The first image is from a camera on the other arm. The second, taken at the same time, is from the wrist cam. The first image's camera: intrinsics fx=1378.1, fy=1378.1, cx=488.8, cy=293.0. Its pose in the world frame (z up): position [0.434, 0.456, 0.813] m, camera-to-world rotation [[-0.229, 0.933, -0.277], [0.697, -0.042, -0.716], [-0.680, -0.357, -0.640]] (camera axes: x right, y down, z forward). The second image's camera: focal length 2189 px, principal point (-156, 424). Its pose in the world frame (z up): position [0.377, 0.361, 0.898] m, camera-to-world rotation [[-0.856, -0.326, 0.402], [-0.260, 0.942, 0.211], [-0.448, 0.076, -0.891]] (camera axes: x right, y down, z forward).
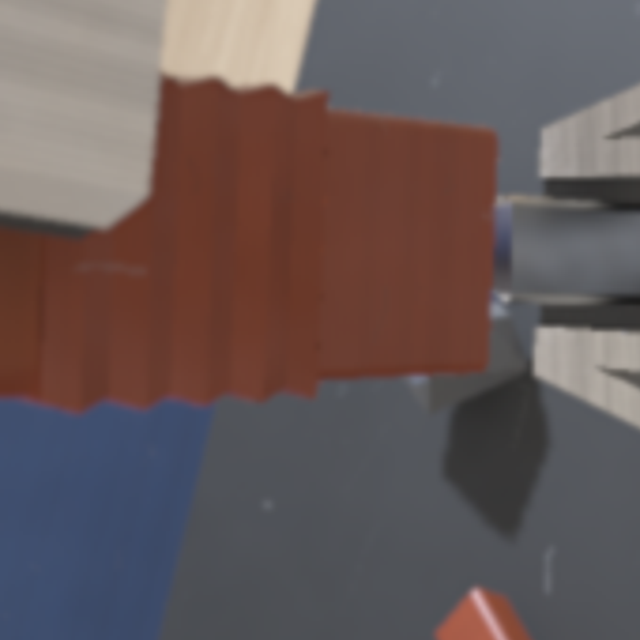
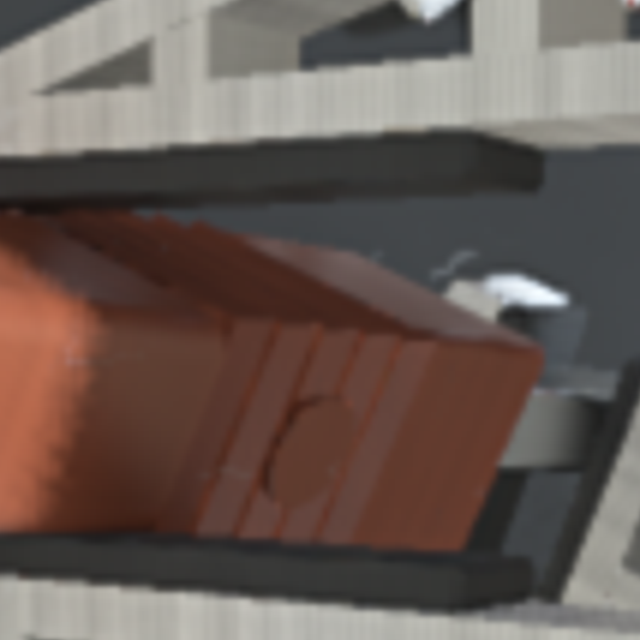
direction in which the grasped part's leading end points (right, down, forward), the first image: [0.72, 0.00, 0.70]
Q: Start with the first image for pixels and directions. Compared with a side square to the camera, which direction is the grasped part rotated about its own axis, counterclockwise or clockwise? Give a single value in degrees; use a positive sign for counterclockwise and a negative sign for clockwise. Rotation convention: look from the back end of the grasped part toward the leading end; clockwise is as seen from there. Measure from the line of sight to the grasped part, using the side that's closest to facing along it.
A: -0.7
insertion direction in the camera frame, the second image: [0.72, 0.04, 0.69]
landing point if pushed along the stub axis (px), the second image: (439, 405)
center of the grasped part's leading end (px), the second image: (399, 401)
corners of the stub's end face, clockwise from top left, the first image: (455, 208), (494, 206), (493, 291), (455, 290)
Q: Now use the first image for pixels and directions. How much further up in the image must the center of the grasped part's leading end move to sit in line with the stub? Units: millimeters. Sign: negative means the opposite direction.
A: 0.0
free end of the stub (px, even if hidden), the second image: (439, 405)
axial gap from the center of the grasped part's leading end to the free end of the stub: 4.9 mm
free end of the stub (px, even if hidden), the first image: (474, 249)
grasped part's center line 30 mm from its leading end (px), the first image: (35, 233)
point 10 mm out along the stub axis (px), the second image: (356, 397)
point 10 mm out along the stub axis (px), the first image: (371, 245)
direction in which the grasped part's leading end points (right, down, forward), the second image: [0.72, 0.04, 0.69]
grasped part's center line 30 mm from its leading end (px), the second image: (108, 374)
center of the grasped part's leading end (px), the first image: (425, 247)
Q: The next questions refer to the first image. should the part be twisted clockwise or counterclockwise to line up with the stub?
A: counterclockwise
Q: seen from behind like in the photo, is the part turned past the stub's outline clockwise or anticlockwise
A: clockwise
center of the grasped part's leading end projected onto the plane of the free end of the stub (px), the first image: (474, 249)
